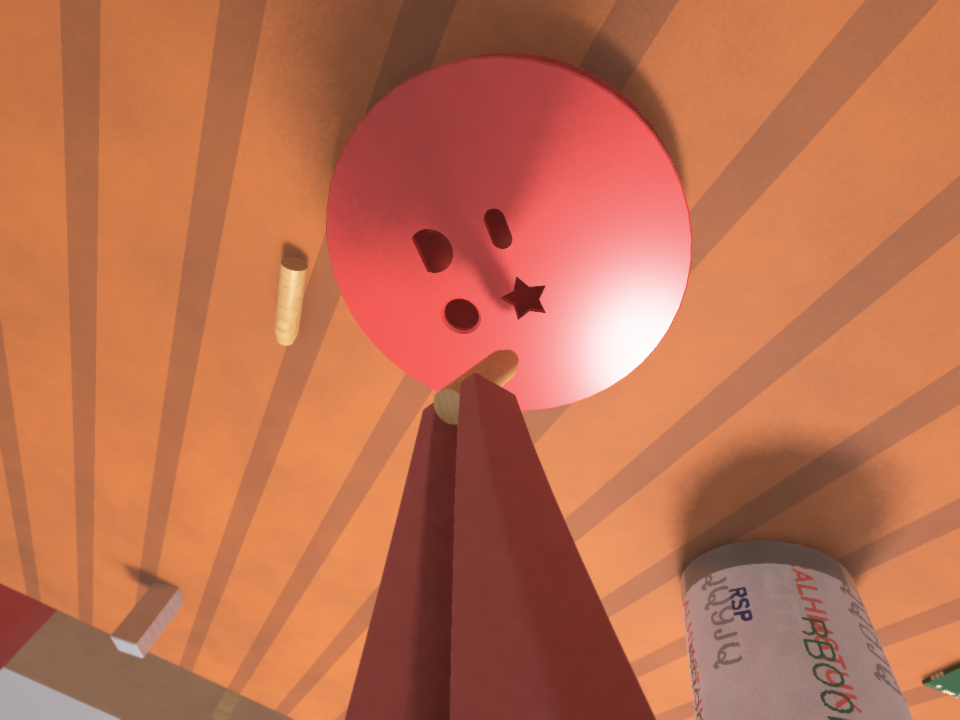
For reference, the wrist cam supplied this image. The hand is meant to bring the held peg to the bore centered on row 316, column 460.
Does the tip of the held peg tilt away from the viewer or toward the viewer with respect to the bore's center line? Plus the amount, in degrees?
8 degrees away
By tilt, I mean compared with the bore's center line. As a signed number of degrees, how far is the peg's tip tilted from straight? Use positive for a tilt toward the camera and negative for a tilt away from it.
-8°
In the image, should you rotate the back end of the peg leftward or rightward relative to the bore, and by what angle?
Rightward, 17°
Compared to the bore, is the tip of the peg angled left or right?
Right.
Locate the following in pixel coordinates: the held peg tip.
(509, 359)
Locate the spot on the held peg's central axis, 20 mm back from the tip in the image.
(475, 386)
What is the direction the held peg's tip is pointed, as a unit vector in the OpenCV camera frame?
[0.44, -0.31, 0.84]
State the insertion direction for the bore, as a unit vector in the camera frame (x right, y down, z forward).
[0.22, -0.55, 0.81]
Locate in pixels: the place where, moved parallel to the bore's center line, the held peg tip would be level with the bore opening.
(517, 332)
